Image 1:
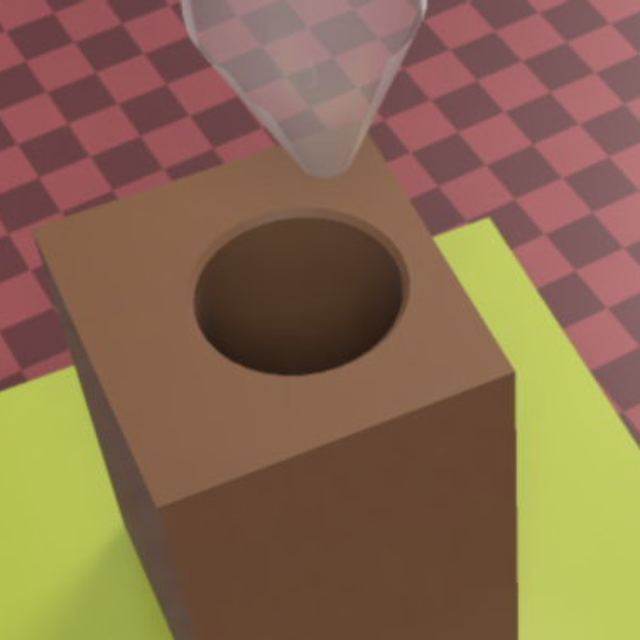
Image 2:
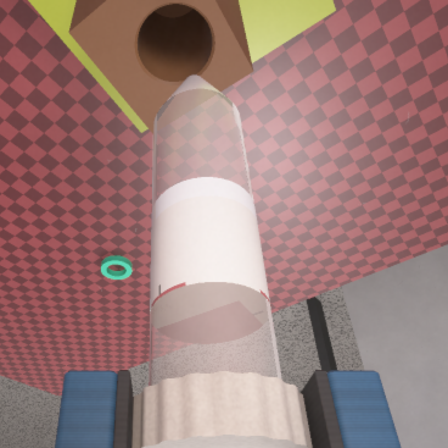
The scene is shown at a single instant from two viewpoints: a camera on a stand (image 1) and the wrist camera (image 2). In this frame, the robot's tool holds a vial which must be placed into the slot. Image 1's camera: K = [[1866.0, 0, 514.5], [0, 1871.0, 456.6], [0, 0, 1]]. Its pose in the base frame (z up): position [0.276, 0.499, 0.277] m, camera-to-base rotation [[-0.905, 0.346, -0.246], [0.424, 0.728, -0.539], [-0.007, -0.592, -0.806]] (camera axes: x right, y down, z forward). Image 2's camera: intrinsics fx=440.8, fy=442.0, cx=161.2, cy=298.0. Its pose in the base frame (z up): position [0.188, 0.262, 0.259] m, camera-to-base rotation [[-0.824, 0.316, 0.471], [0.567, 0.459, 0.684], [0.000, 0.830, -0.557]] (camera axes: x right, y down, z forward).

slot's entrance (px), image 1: [297, 289]
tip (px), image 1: [325, 157]
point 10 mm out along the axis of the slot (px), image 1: [290, 238]
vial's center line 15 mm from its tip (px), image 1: [313, 65]
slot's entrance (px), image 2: [174, 46]
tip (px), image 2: [193, 84]
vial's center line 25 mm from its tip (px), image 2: [197, 130]
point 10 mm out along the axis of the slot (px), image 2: [175, 61]
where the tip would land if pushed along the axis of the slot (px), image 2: [191, 46]
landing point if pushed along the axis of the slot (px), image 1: [342, 294]
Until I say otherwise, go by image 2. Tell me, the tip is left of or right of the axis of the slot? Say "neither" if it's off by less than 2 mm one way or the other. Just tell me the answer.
right
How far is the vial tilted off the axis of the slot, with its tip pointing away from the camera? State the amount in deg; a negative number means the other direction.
-1
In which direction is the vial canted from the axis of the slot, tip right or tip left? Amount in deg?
0°
